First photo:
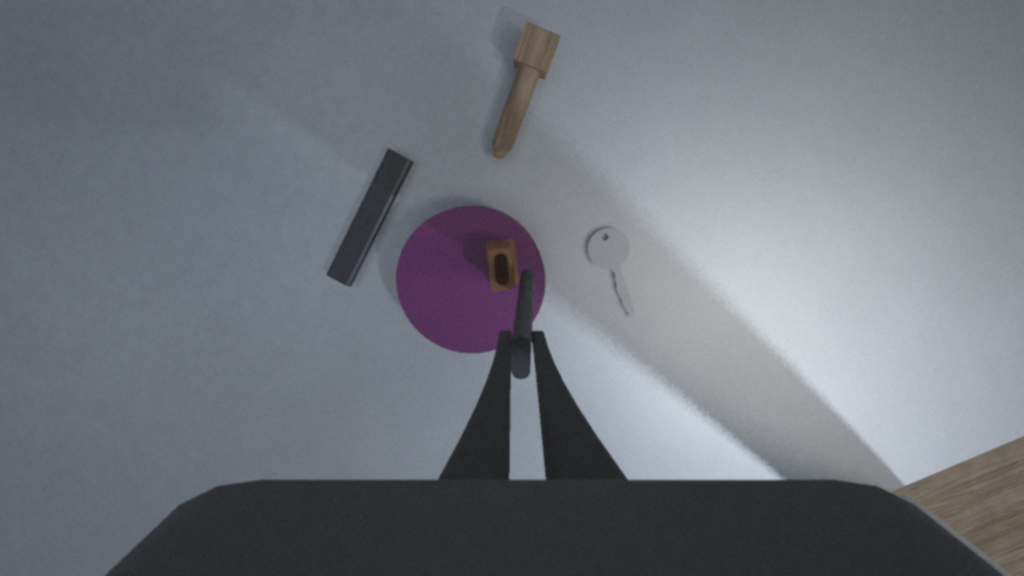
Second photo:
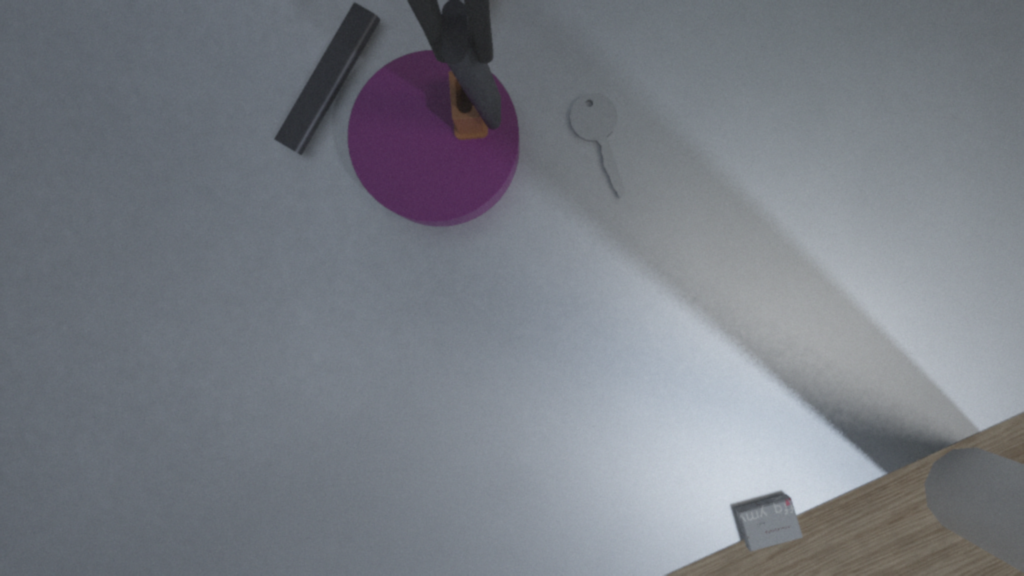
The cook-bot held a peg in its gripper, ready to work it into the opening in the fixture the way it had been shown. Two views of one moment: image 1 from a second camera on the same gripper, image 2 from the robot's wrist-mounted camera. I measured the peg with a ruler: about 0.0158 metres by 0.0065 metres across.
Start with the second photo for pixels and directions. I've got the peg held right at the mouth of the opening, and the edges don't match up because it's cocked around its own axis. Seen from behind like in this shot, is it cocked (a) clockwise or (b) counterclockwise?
a
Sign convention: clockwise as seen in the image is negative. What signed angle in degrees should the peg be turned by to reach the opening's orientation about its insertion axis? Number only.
5.9
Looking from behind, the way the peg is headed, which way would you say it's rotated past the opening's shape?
Clockwise.
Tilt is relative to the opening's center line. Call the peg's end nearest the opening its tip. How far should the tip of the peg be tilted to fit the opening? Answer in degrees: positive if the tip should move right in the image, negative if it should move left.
-4.7°
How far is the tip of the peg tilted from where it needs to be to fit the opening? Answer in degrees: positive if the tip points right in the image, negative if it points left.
+4.7°
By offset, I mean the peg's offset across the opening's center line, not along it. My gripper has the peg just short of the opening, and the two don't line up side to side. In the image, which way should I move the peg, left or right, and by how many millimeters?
Left, 10.2 mm
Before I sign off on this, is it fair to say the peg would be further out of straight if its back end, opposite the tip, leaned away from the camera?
No
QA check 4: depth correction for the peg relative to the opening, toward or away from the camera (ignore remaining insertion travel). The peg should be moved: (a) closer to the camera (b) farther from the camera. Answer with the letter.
b
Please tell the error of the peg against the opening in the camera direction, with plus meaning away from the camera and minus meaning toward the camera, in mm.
-10.5 mm
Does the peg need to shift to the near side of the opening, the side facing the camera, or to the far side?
far
